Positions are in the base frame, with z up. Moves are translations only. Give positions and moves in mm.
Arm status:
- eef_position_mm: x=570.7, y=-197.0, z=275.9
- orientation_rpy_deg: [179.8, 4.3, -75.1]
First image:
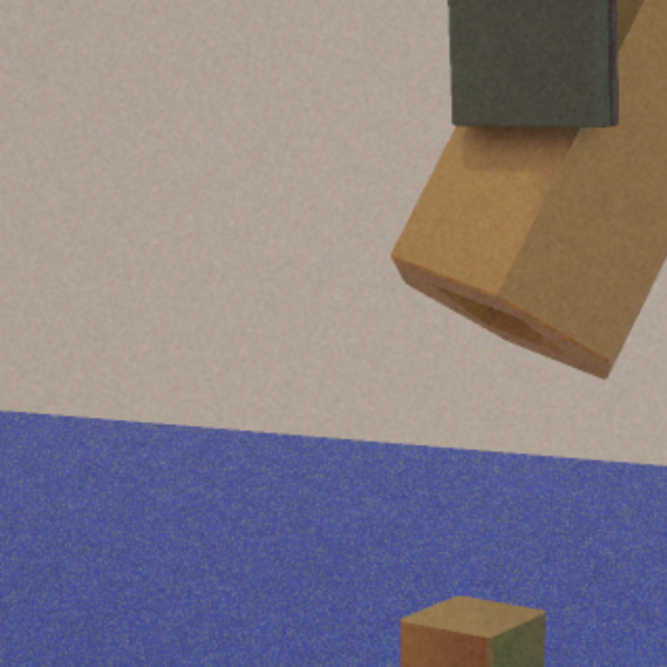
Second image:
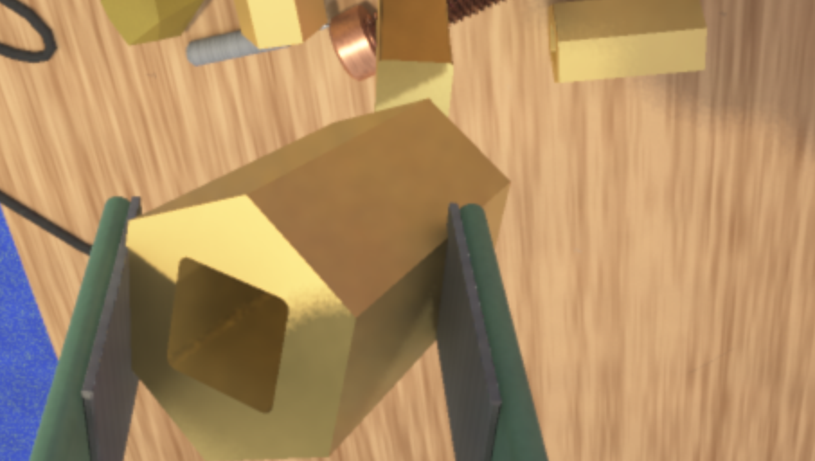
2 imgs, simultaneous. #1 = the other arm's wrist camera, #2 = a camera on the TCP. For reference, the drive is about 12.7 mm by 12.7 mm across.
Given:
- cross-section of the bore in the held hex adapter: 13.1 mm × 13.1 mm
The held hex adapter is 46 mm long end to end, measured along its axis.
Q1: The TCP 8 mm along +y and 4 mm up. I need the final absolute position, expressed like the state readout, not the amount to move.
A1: x=570.7, y=-189.0, z=279.9
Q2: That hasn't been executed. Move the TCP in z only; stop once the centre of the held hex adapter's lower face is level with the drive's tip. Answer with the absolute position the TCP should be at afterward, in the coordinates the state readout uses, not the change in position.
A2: x=570.7, y=-197.0, z=241.5
